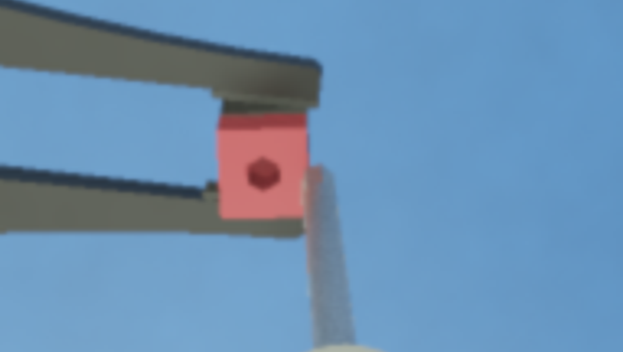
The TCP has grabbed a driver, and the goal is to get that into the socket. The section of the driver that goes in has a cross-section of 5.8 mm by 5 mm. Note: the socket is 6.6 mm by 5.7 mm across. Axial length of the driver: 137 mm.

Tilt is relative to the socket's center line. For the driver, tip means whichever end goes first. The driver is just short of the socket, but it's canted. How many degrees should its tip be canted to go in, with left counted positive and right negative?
-2°
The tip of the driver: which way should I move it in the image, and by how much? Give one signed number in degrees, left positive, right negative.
-2°
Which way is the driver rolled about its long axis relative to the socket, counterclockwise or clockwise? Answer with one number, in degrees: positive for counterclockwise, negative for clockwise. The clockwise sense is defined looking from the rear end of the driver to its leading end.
-13
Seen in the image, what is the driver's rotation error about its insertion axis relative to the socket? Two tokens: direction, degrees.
clockwise 13
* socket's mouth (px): (263, 174)
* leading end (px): (317, 178)
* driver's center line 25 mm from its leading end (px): (323, 234)
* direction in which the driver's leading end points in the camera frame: [-0.08, -0.37, 0.93]
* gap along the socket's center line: 2 mm
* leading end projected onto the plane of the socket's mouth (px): (317, 173)
